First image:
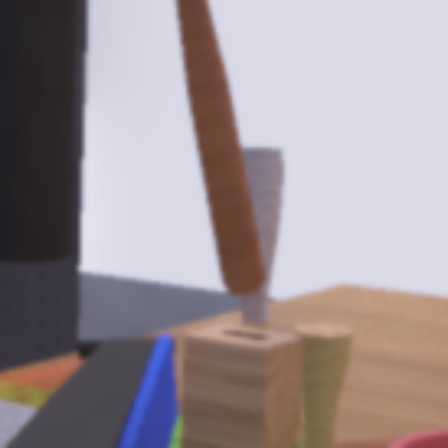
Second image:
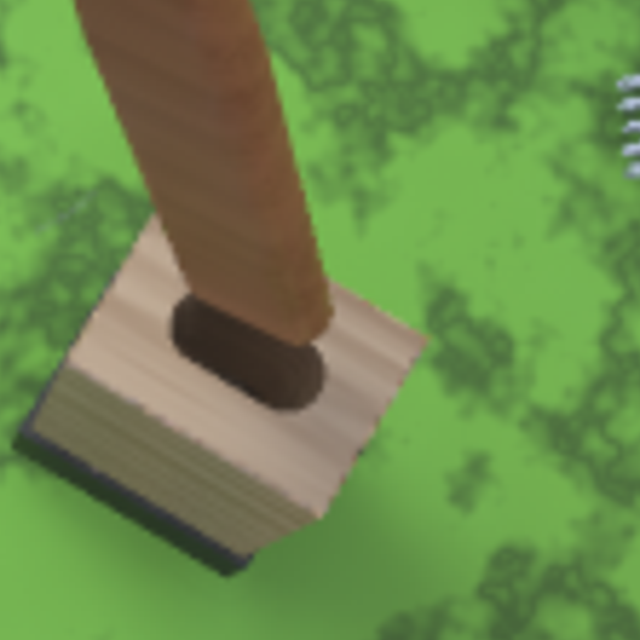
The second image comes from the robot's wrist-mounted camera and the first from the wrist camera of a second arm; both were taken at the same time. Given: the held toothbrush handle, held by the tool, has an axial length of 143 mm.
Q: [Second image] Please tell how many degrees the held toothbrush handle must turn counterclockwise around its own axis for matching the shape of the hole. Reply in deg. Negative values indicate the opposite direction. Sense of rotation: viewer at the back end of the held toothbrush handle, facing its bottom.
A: -0.8
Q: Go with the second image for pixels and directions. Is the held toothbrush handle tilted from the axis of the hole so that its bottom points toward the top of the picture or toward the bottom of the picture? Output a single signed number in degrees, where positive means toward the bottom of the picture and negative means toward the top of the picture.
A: 9.0
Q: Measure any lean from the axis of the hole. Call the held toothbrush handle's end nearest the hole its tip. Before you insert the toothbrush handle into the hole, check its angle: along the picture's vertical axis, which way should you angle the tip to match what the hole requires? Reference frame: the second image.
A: Up
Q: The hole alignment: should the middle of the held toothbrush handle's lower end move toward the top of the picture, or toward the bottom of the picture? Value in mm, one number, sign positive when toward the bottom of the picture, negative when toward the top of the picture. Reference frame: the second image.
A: 2
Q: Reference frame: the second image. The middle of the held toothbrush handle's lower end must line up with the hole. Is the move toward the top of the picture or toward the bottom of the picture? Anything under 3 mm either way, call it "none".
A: none
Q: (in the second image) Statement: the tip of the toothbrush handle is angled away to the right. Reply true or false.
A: true
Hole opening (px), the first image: x=244, y=334
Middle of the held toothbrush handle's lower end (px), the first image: x=246, y=294
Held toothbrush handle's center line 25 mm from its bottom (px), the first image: x=230, y=206
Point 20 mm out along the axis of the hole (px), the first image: x=247, y=263
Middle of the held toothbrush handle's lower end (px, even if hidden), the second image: x=262, y=305
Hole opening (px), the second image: x=247, y=350
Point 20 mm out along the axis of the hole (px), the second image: x=279, y=316
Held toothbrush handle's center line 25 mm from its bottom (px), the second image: x=229, y=207
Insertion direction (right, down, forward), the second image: [0.00, 0.02, 1.00]
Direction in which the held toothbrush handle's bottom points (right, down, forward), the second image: [0.23, 0.18, 0.96]
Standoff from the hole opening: 11 mm
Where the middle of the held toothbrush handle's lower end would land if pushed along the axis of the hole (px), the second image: x=245, y=324
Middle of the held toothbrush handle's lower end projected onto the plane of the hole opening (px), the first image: x=244, y=333
